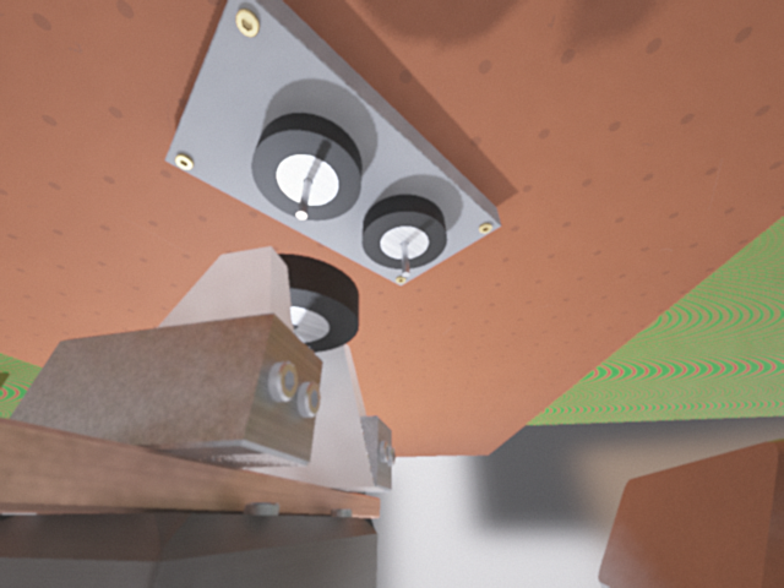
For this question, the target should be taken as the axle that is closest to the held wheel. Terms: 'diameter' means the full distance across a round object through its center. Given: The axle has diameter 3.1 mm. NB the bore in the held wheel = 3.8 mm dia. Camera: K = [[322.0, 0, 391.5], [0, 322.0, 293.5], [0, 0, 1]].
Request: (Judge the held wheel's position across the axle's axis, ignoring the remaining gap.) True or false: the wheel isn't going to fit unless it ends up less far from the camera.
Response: True
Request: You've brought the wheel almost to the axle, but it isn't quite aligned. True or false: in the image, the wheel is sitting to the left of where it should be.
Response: False
